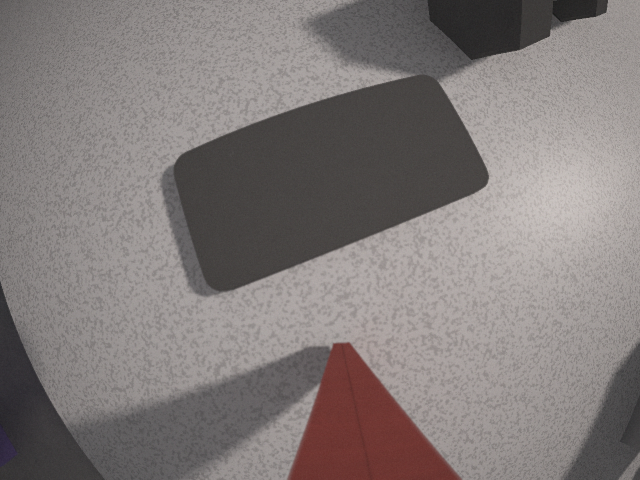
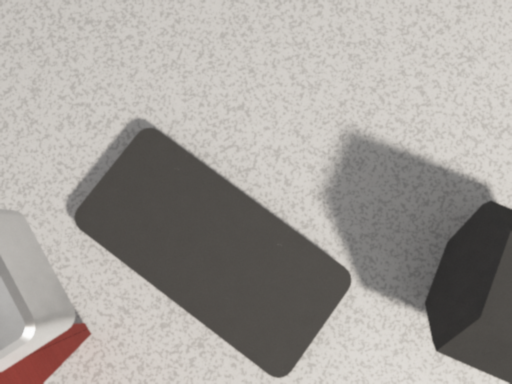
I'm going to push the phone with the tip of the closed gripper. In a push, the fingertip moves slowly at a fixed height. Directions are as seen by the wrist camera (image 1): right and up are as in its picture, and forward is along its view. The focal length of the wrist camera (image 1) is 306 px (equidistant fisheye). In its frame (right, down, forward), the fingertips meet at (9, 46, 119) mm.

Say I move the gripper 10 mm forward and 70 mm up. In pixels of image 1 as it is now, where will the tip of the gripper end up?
(340, 184)

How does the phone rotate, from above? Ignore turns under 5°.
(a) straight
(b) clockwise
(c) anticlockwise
a
